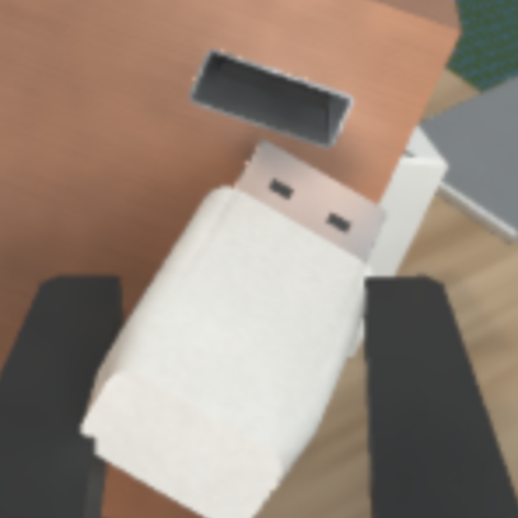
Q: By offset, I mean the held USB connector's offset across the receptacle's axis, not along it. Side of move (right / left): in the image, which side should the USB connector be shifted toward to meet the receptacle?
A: Left
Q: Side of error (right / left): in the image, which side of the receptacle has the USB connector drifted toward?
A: Right
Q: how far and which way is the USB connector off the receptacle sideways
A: 3.5 mm right
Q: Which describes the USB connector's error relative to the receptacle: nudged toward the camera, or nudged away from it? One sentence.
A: It's nudged away from the camera.
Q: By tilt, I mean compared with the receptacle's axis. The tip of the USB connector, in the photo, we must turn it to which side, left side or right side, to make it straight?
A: left
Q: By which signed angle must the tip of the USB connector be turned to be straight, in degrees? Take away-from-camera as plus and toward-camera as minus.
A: -3°
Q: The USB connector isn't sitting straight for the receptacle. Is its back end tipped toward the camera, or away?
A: Toward
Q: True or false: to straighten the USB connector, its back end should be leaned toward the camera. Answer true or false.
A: false
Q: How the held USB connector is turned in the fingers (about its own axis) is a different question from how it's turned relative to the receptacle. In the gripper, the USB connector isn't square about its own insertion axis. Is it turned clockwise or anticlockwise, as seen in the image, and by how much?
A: clockwise, 27°
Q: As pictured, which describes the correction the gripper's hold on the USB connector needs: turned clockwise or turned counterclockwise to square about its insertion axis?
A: It needs to be turned counterclockwise.
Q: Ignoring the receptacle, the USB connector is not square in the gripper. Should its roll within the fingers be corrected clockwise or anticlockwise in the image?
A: Anticlockwise
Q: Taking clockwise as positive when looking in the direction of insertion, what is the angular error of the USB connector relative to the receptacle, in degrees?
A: 5°
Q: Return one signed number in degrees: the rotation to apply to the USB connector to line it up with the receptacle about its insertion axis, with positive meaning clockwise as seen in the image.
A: -5
